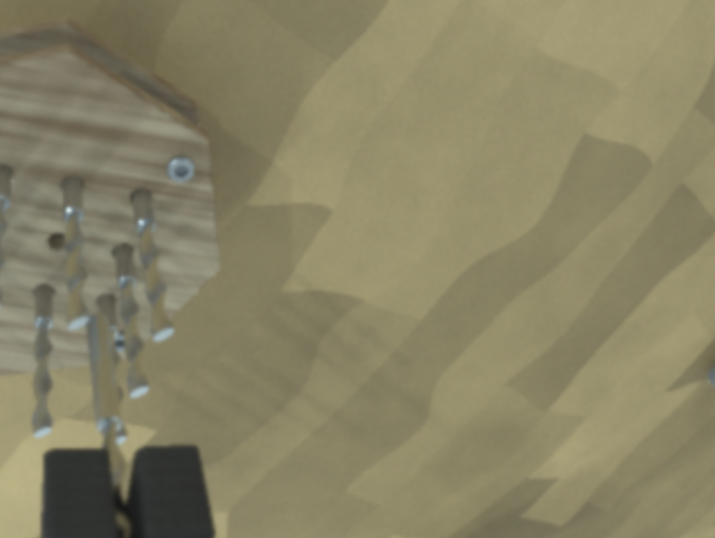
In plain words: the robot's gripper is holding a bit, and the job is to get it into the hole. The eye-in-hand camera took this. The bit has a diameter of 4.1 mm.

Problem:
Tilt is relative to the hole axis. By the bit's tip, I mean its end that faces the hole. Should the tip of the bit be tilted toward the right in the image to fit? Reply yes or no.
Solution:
yes
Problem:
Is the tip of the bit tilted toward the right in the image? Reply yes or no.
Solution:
no
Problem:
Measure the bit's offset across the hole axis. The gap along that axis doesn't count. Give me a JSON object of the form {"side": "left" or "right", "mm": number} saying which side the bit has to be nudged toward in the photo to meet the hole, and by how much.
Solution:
{"side": "left", "mm": 7.0}
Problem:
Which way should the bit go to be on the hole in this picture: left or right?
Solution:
left
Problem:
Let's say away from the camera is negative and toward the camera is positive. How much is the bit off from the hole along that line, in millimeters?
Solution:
+8.8 mm
